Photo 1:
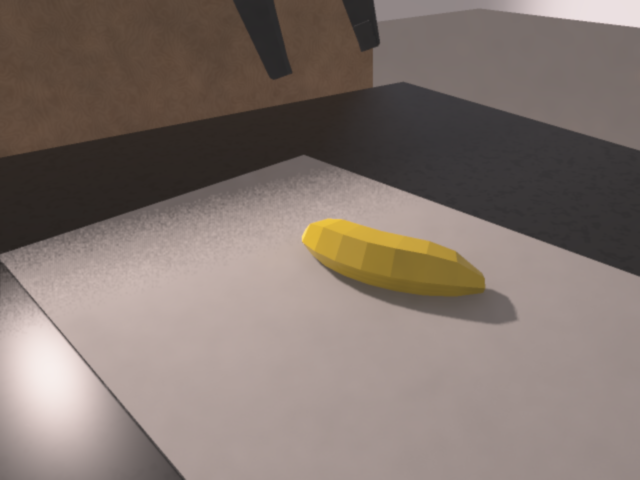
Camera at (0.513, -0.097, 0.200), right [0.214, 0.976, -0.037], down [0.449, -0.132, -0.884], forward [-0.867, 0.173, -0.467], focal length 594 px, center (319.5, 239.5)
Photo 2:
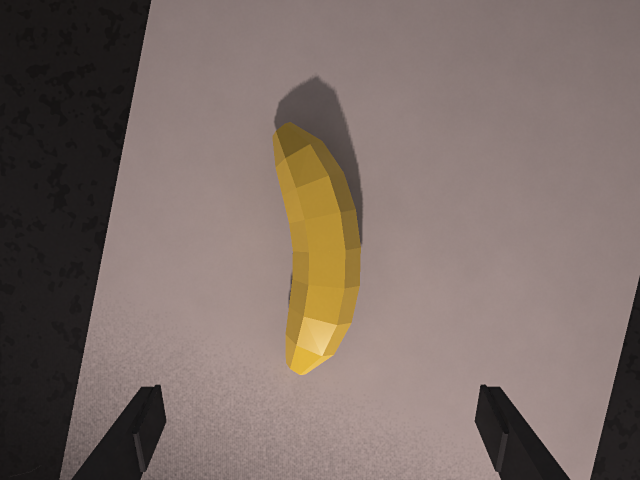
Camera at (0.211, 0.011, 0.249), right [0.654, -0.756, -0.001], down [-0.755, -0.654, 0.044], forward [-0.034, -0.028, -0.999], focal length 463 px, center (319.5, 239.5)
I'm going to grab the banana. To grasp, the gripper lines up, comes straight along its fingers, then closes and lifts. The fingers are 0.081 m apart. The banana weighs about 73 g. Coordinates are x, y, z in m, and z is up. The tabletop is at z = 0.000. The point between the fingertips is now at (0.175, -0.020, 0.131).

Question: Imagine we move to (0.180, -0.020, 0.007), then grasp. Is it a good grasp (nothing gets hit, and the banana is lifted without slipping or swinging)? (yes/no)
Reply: yes

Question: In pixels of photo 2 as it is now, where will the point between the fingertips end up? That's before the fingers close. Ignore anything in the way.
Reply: (327, 304)
